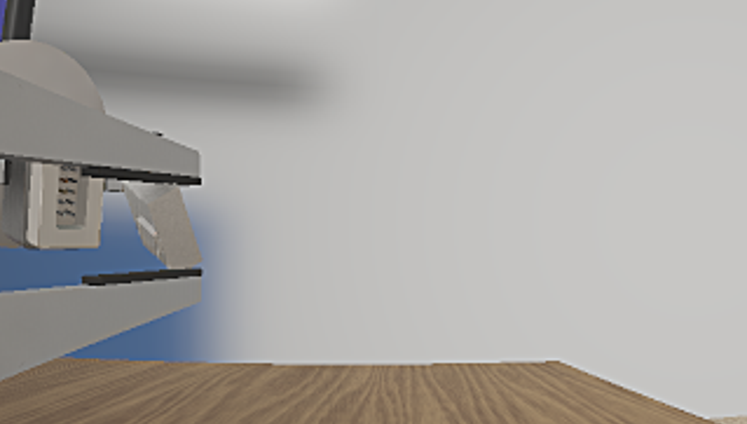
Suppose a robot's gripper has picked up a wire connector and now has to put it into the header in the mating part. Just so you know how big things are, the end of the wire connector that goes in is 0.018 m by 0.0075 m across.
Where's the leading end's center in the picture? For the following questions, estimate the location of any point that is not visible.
(144, 205)

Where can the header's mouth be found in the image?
(73, 187)

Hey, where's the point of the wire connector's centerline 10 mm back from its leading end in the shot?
(163, 222)

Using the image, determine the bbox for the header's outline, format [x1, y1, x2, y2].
[55, 145, 92, 229]

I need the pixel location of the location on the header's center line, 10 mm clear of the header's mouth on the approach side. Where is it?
(90, 193)

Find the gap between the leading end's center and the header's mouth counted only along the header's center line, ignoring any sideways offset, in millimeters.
11.8 mm

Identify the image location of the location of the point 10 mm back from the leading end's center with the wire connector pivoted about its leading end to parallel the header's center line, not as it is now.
(165, 211)

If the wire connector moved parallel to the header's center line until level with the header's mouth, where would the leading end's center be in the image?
(122, 198)

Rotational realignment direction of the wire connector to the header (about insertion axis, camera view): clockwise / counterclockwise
clockwise

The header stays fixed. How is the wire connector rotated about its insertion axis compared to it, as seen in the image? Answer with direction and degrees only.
counterclockwise 31 degrees

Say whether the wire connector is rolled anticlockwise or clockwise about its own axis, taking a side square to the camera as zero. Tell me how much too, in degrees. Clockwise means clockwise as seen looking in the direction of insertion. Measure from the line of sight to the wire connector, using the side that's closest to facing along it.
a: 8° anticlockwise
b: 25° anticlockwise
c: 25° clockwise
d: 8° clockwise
c

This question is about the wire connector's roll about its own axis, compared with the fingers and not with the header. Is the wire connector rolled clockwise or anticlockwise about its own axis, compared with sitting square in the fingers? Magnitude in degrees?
anticlockwise, 31°

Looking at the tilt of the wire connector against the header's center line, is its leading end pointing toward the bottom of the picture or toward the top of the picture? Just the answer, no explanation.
up

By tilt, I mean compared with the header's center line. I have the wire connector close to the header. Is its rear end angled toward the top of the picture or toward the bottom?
Bottom

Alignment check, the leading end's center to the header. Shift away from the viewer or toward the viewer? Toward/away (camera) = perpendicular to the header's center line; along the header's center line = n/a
toward

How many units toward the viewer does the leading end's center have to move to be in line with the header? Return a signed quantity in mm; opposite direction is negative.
13.9

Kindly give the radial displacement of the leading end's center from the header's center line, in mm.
13.9 mm
